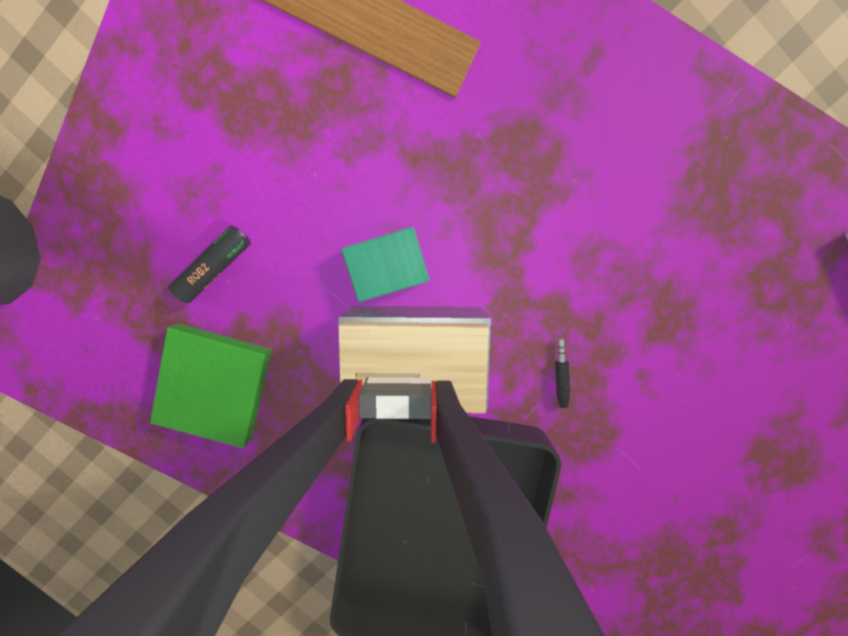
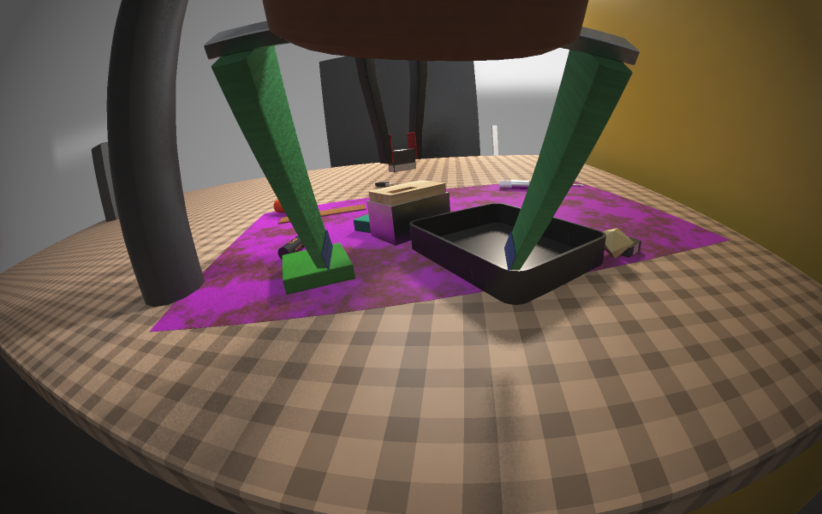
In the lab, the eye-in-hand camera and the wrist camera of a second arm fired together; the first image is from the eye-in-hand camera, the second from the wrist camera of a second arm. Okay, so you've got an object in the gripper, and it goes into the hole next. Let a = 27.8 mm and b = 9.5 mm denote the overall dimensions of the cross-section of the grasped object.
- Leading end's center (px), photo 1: (398, 387)
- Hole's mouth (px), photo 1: (387, 386)
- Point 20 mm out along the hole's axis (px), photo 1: (383, 401)
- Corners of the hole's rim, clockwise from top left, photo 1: (355, 372), (420, 373), (420, 399), (355, 398)
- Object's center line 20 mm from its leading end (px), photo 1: (395, 406)
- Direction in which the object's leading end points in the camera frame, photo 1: [0.00, -0.18, 0.98]
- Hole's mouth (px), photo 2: (402, 189)
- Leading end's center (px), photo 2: (402, 170)
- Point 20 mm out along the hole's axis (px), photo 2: (400, 170)
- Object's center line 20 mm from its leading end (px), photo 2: (401, 151)
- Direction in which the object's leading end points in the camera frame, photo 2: [0.07, 0.92, 0.38]
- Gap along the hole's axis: 18.5 mm
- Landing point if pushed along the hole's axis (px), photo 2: (404, 188)
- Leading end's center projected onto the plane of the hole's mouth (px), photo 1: (401, 374)

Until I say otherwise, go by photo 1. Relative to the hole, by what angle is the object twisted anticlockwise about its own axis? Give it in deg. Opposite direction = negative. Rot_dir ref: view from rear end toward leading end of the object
0

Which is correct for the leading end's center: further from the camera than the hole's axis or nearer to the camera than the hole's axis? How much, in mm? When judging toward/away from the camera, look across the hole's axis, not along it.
Nearer, 7.1 mm

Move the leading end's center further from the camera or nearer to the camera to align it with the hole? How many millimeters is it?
Further, 7.1 mm

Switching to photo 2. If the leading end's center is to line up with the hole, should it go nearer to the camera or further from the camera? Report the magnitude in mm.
Nearer, 8.4 mm

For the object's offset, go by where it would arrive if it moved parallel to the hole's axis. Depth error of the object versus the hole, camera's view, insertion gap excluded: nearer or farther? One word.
farther
